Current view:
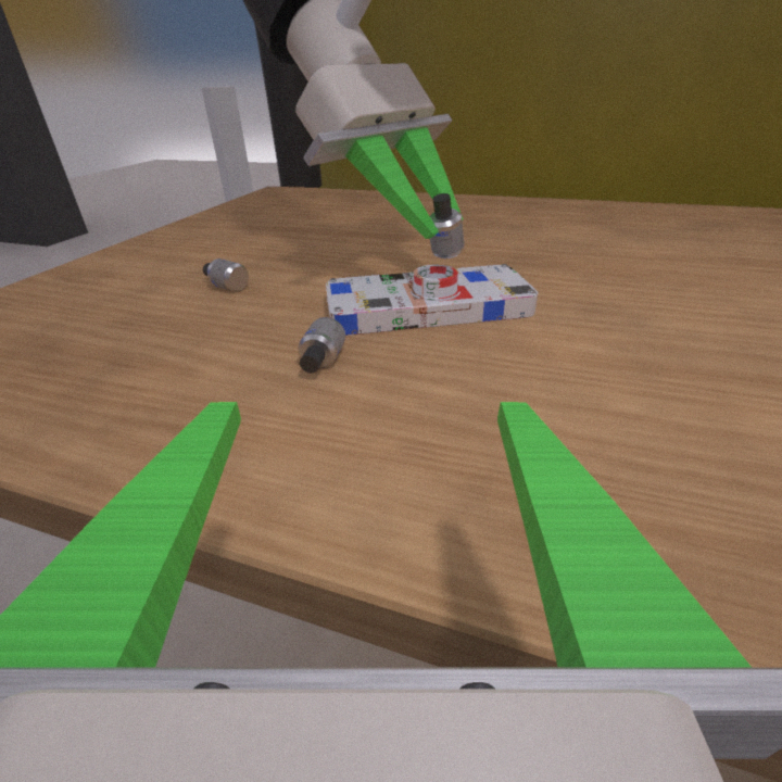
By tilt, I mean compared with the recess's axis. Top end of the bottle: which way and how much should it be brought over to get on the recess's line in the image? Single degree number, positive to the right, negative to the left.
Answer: 9°
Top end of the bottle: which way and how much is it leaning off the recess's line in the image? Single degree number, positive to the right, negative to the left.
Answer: -9°
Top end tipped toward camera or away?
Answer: toward
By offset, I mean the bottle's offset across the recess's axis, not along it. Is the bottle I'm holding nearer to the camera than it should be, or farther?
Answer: It's farther than it should be.
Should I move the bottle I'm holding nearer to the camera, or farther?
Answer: I should move it nearer.
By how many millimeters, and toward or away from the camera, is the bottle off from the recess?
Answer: 15.6 mm away from the camera.
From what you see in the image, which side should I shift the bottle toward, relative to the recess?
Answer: The left
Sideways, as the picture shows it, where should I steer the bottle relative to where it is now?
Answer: Further left
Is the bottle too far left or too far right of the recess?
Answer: right
